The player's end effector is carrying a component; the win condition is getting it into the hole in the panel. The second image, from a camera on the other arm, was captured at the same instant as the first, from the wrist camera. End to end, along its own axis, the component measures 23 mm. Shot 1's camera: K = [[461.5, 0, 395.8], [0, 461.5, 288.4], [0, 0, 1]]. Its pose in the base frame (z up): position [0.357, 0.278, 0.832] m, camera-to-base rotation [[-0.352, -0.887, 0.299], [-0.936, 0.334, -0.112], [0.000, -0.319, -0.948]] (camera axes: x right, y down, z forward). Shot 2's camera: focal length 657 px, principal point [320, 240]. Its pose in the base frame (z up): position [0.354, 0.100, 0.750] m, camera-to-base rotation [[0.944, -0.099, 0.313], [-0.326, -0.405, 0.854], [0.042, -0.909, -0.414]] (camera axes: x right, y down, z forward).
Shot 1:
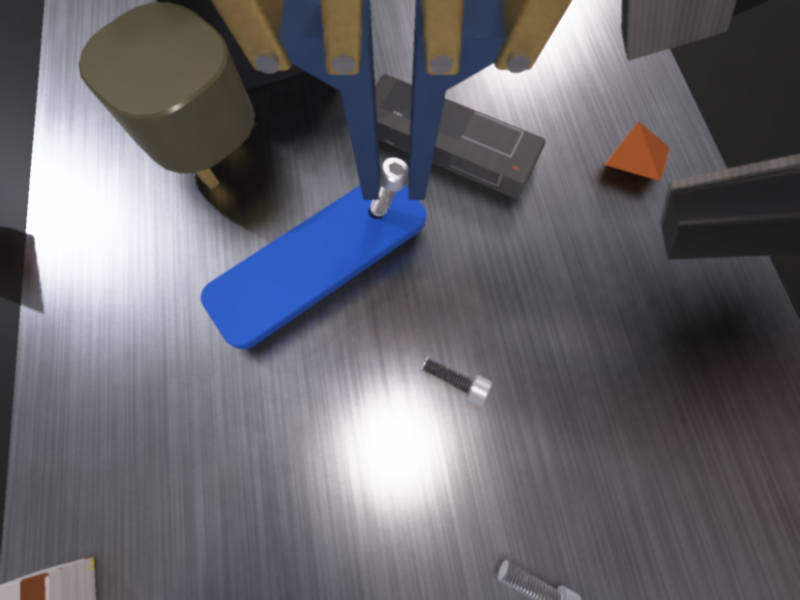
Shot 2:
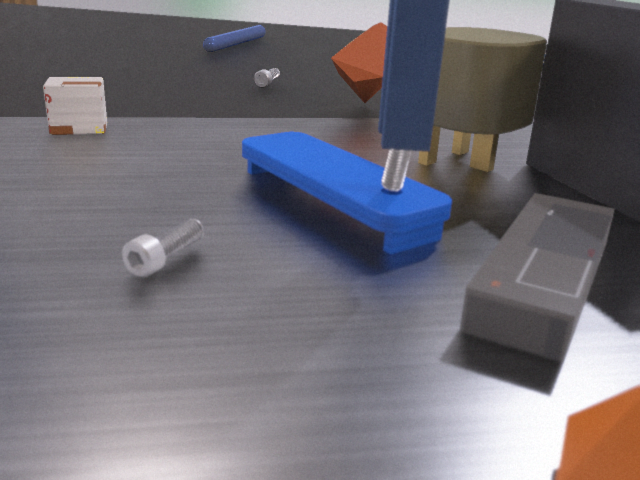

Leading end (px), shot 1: [378, 209]
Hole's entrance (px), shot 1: [376, 211]
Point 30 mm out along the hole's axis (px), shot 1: [372, 162]
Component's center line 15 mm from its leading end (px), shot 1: [389, 183]
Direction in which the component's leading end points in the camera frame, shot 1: [-0.27, 0.40, 0.87]
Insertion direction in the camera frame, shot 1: [0.00, 0.32, 0.95]
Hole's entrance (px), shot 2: [391, 191]
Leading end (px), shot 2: [391, 185]
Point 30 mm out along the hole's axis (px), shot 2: [401, 84]
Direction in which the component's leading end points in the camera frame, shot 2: [-0.13, 0.75, 0.65]
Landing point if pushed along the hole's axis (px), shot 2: [391, 191]
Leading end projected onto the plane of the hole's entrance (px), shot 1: [378, 211]
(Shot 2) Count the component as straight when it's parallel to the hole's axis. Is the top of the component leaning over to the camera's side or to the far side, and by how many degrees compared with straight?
To the camera's side, 15 degrees.
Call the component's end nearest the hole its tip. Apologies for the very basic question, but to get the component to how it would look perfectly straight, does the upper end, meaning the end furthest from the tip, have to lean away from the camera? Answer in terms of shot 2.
Yes
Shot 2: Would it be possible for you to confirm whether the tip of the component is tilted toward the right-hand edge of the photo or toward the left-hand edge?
It is tilted toward the left-hand edge.
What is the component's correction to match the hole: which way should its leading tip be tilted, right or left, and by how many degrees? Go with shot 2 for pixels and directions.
Right, 7 degrees
